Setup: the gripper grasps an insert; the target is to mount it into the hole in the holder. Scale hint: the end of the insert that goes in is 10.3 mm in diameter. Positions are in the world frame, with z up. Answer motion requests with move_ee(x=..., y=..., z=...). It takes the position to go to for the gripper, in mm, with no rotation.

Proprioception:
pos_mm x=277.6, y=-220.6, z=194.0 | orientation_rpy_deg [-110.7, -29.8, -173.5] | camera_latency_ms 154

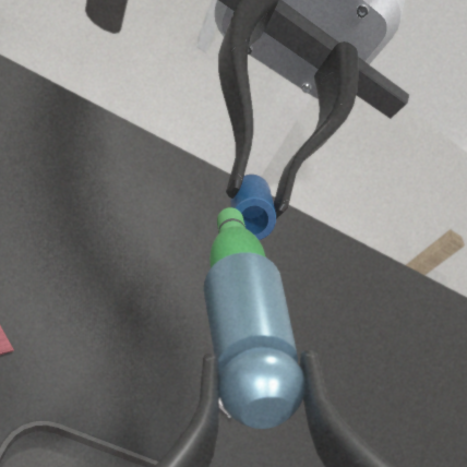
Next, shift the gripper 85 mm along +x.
move_ee(x=362.6, y=-220.6, z=194.0)
